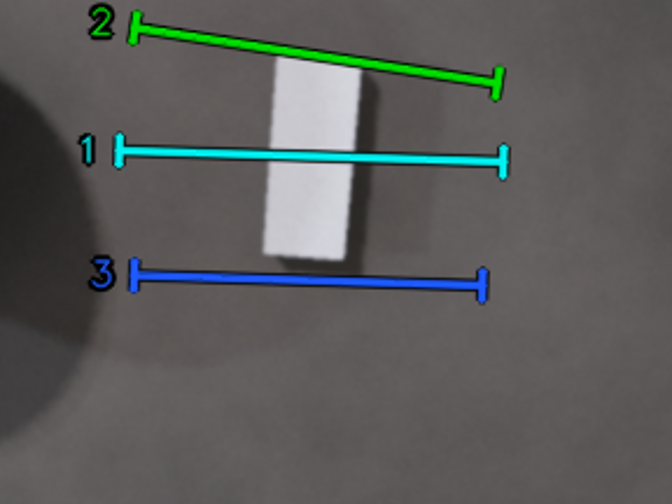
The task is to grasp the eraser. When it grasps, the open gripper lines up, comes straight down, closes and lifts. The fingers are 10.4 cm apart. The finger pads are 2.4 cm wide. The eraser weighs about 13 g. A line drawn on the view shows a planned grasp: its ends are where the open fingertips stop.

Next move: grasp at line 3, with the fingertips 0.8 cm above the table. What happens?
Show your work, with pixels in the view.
Open fingertips: (134, 275) and (482, 285)
Way in: clear.
The fingers overlap it by 0.4 cm from their tips.
Width at the pads: 2.2 cm
Once gripped, the pads press on it head-on.
Weight: about 13 g
Center of mass: (311, 155), 2.7 cm horizontally from the middle of where it's gripped
The pads can hold that.
Answer: It's held firmly, and lifts cleanly.
